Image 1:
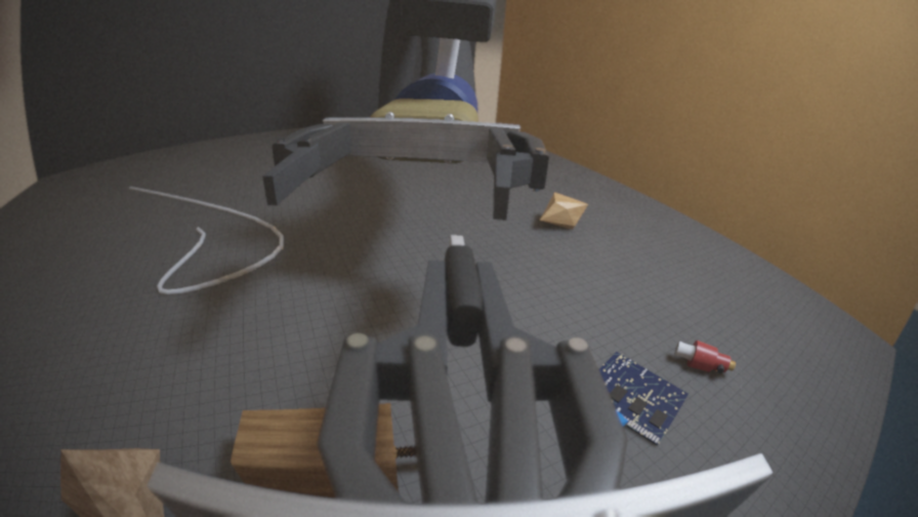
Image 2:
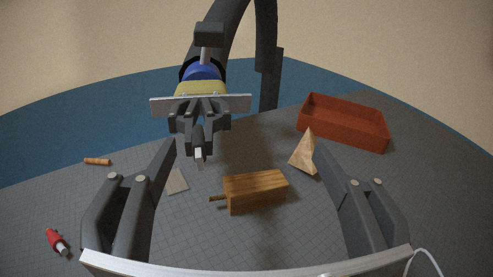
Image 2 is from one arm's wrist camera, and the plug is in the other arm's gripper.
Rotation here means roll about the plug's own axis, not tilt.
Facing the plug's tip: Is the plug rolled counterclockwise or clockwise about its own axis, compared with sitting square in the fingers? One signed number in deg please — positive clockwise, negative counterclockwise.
-4.4
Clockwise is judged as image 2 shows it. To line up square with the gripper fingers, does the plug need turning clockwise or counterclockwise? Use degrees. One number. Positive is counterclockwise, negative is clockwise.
-4.4
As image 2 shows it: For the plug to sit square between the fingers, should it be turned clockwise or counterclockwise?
Clockwise
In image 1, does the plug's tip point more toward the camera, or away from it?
Away
